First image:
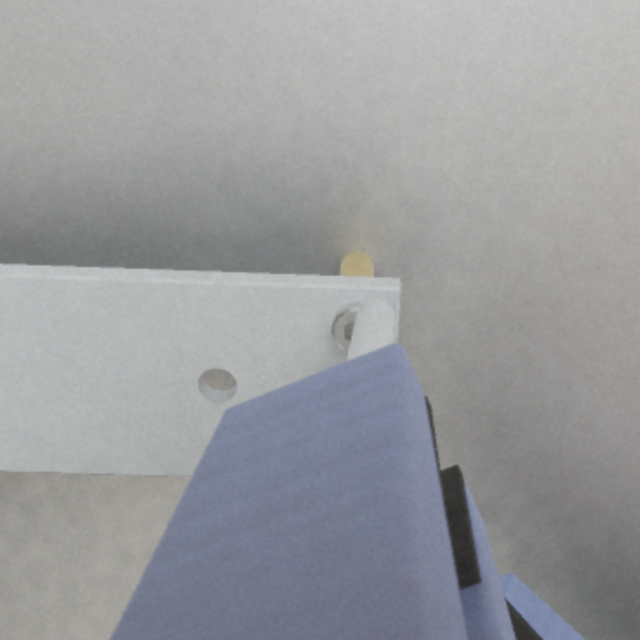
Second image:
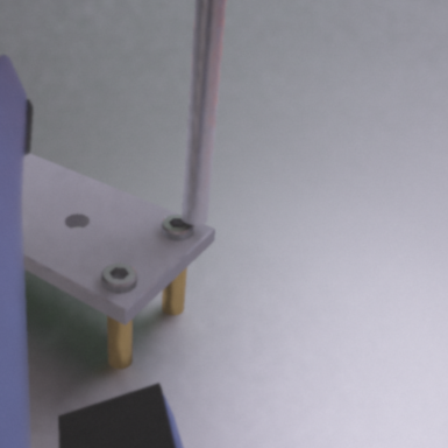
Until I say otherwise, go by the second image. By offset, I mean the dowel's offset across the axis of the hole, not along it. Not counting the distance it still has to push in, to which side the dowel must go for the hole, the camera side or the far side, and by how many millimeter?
To the far side, 2.7 mm.
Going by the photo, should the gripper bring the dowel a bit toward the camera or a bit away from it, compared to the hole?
A bit away from the camera, 2.7 mm.
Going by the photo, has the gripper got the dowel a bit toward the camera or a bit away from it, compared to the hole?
A bit toward the camera, 2.7 mm.
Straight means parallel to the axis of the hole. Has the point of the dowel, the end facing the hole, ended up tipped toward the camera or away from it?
Toward the camera
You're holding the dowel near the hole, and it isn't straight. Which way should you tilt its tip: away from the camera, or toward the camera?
away
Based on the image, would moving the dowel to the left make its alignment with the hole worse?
No
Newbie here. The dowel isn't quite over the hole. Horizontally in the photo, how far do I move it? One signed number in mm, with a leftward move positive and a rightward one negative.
+23.9 mm
